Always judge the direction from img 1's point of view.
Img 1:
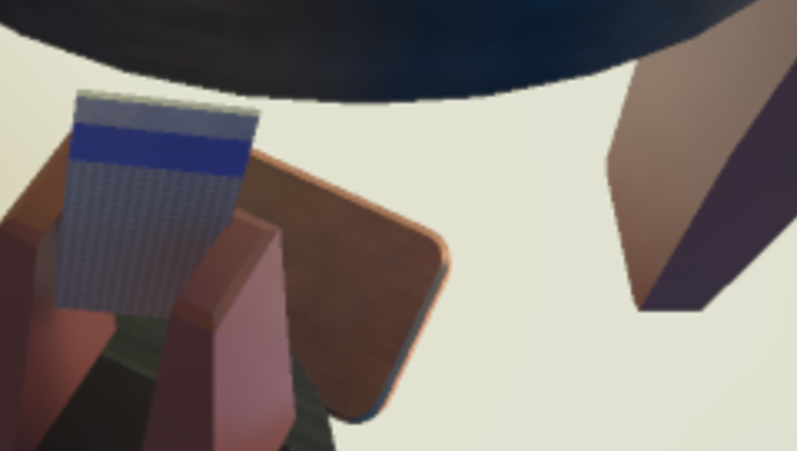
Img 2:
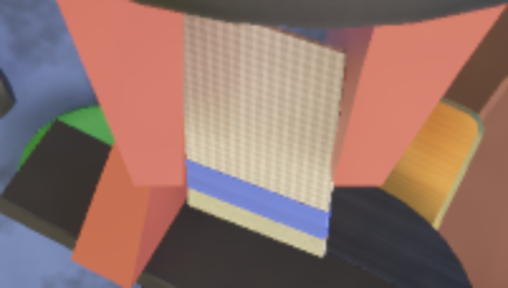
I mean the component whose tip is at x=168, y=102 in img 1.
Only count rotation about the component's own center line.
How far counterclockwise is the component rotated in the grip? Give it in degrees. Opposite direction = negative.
+26
